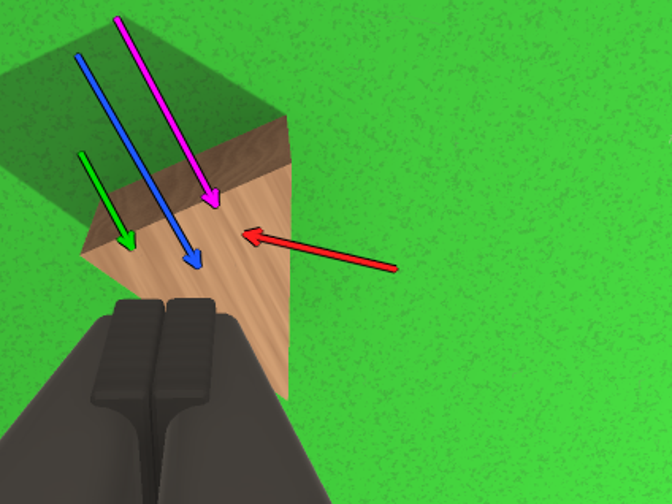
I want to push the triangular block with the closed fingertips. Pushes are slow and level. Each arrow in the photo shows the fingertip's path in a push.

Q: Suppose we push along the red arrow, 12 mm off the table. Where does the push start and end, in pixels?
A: From [394, 269] to [246, 234]

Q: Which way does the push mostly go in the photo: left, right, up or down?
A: left

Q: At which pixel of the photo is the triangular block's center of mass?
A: [222, 244]

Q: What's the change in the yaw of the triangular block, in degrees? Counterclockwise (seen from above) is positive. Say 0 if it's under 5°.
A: 0
